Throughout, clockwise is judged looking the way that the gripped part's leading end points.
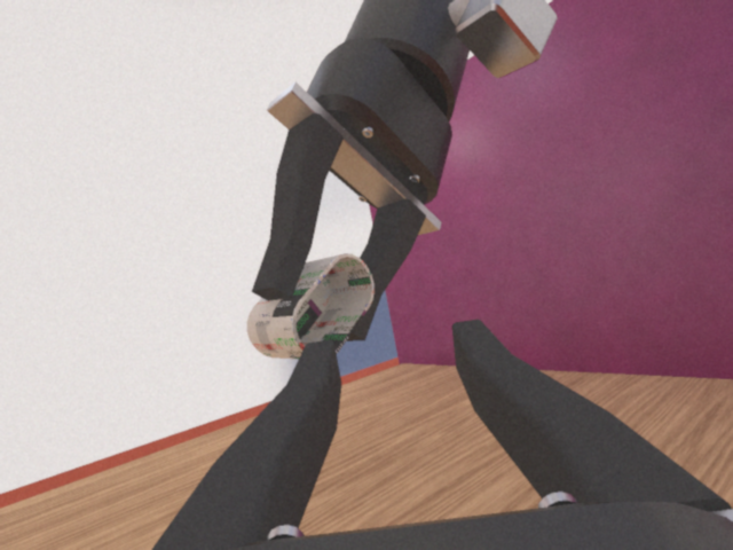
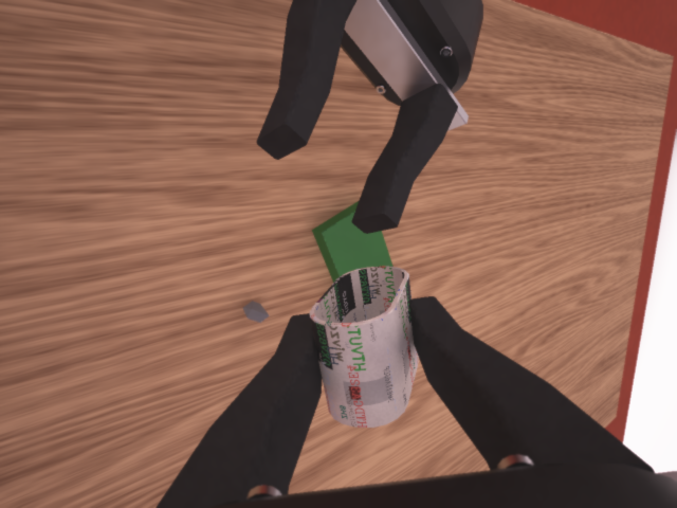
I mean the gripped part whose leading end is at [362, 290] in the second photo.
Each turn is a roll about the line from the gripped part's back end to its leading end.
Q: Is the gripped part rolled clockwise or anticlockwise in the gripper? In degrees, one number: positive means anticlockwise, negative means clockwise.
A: +19
